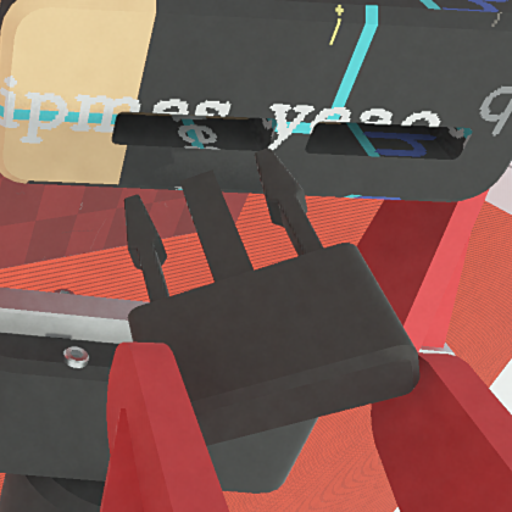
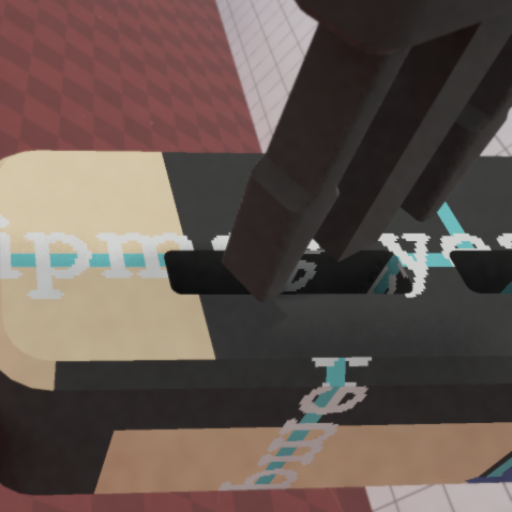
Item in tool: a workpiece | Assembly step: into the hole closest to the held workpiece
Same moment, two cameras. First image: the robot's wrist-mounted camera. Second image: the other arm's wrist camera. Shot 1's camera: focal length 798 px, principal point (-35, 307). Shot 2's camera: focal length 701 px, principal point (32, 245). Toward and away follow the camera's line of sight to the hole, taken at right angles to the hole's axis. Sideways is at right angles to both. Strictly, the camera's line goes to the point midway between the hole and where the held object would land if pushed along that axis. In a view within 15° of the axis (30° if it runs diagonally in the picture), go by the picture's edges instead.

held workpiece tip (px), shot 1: (199, 186)
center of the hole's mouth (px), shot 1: (193, 131)
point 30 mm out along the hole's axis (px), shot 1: (245, 257)
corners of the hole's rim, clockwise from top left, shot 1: (117, 111), (279, 118), (267, 151), (110, 144)
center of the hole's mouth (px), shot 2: (287, 271)
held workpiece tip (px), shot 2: (333, 236)
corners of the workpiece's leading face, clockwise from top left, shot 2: (219, 260), (393, 179), (437, 214), (260, 303)
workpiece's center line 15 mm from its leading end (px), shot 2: (415, 92)
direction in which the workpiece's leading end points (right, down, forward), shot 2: [-0.06, 0.66, 0.75]
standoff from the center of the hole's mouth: 9 mm
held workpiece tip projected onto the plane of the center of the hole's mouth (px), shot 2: (296, 301)
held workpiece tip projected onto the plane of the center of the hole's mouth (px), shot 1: (186, 152)
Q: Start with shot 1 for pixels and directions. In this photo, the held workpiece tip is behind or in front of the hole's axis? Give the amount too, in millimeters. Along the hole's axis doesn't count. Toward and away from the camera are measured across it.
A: 3 mm behind
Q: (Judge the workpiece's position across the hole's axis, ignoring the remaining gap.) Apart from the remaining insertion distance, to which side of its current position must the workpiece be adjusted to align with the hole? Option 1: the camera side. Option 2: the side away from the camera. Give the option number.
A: 1
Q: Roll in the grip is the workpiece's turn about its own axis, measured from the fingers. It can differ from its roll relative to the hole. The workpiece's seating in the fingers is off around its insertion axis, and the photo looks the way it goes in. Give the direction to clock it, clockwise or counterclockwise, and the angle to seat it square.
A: clockwise, 27°
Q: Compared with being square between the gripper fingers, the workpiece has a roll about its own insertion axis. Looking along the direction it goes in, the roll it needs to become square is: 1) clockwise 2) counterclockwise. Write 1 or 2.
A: 1
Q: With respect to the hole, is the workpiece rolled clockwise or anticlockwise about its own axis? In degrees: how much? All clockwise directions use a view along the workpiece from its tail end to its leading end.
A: 27° anticlockwise
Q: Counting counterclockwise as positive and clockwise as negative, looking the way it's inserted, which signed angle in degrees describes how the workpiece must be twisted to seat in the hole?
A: -27°
